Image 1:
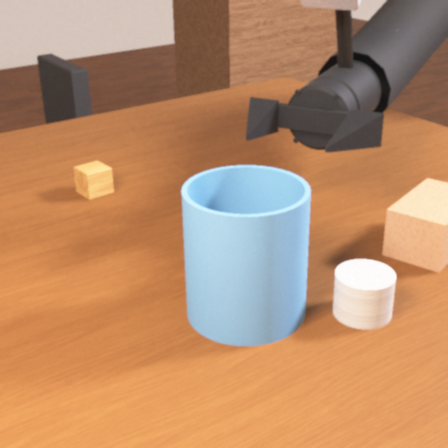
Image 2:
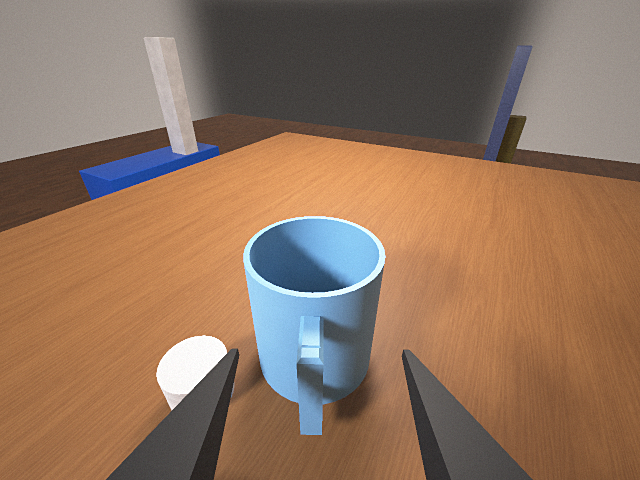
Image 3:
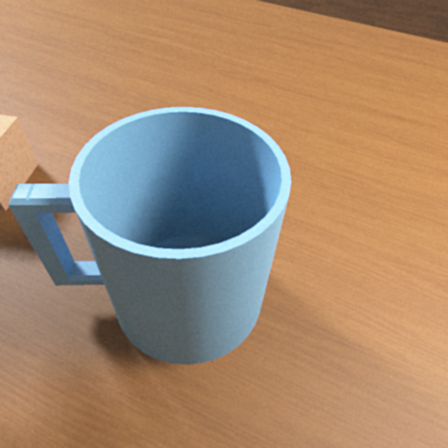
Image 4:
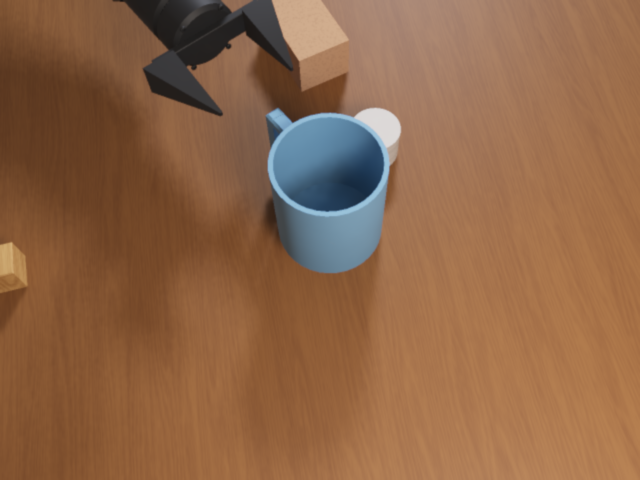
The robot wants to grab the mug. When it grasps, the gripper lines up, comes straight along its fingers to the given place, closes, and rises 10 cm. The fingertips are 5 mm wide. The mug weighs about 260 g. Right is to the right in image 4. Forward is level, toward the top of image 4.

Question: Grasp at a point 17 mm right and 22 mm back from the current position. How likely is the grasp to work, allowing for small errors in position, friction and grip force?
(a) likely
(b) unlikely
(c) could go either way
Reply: b
